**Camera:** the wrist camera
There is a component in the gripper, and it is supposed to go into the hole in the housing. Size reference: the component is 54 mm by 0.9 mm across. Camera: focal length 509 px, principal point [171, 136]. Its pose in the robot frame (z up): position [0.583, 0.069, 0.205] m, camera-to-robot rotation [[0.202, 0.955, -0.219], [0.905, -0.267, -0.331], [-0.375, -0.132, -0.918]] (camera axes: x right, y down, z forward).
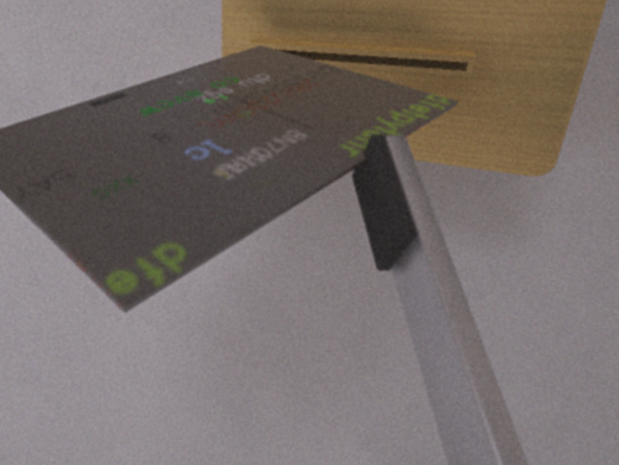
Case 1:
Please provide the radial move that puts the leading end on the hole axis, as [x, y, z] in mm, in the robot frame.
[1.0, -0.6, -0.7]
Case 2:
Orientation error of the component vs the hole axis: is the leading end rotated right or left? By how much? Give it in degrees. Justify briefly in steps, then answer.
Leading end at [344, 70]
50 mm back along its center line: [195, 133]
If it were straight, that would be at [304, 160]
The difference has a component of 115.1 px left
At about 5.64 px/mm, that's 115.1 / 5.64 = 20.4 mm
Its tail end leans asin(20.4 / 50) = 24° that way, so its leading end points right
Answer: right, 24°
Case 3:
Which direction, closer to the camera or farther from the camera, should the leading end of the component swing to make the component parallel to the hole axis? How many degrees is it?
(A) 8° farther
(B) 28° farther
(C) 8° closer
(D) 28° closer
A
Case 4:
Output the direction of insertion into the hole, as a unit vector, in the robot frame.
[-0.48, 0.21, -0.85]
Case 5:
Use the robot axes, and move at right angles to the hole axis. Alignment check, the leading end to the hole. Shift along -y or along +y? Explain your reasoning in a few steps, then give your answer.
Move right ≈ 0.2 mm, along [0.61, 0.78, -0.15]
Move farther from the camera ≈ 1.3 mm, along [0.63, -0.59, -0.50]
y: 0.2 × 0.78 + 1.3 × -0.59 = -0.6 mm
Answer: -y
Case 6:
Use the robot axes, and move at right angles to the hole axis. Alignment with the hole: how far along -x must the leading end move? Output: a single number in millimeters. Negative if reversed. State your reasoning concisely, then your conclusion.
Move right ≈ 0.2 mm, along [0.61, 0.78, -0.15]
Move farther from the camera ≈ 1.3 mm, along [0.63, -0.59, -0.50]
x: 0.2 × 0.61 + 1.3 × 0.63 = 0.9 mm
Answer: -0.9
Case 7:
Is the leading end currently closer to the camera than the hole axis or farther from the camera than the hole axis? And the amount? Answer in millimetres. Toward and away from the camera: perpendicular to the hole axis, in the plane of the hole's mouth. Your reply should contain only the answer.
closer, 1.3 mm
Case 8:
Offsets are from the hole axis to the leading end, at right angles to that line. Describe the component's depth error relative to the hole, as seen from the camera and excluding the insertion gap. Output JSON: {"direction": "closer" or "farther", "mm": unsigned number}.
{"direction": "closer", "mm": 1.3}
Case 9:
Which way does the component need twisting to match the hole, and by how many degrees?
Counterclockwise, 3°
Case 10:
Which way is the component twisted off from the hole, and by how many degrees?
Clockwise, 3°
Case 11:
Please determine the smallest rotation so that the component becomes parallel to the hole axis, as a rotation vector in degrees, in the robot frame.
[-20, 8, 13]
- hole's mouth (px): [351, 58]
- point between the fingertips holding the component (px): [170, 154]
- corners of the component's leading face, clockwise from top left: [264, 46], [451, 98], [450, 102], [264, 49]
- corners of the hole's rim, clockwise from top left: [252, 47], [467, 62], [465, 71], [252, 55]
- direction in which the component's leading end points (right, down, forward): [0.76, -0.31, 0.57]
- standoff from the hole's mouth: 15.1 mm
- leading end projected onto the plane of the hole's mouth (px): [352, 53]
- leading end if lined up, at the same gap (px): [343, 75]
